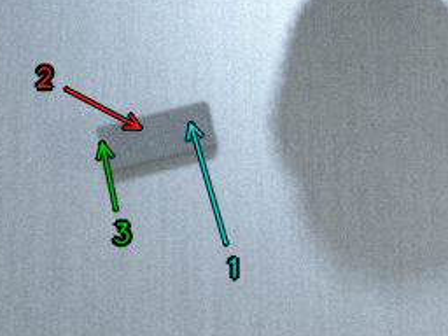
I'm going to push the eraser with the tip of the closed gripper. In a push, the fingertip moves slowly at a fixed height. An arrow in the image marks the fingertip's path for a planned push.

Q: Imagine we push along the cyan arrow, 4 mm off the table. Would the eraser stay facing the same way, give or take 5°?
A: No
